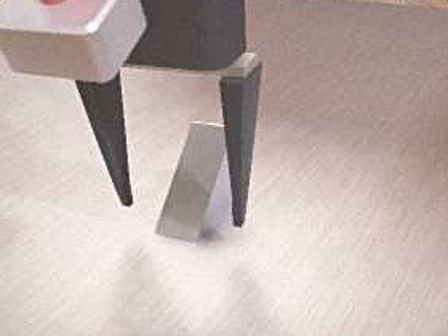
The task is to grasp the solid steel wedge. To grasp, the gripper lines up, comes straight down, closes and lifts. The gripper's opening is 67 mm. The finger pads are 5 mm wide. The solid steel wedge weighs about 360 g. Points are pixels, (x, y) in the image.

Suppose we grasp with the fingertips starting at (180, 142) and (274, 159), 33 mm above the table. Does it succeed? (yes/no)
yes
